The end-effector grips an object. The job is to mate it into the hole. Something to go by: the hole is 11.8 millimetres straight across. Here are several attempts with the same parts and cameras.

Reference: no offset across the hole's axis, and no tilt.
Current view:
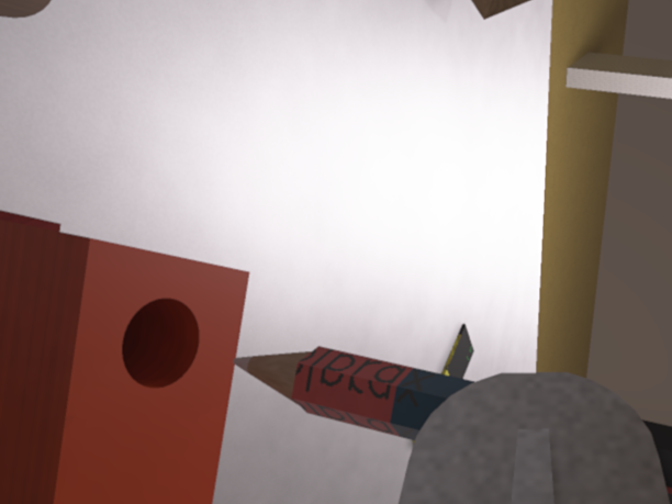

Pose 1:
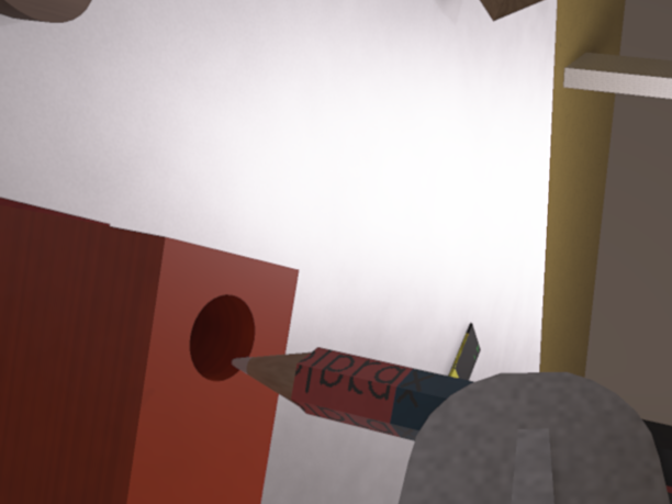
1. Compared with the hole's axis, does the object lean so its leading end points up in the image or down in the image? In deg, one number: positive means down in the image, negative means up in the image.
0
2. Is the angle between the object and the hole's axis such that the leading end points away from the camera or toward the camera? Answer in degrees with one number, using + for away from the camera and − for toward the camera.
0
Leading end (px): x=234, y=362
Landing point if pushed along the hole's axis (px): x=195, y=352

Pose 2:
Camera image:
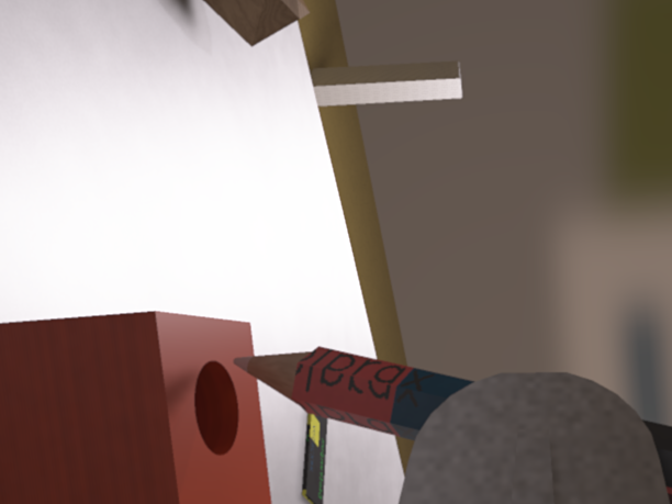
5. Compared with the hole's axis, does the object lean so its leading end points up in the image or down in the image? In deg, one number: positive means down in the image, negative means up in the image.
-17
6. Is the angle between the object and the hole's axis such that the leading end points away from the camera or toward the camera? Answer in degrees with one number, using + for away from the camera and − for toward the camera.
18
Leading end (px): x=235, y=360
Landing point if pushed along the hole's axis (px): x=214, y=362
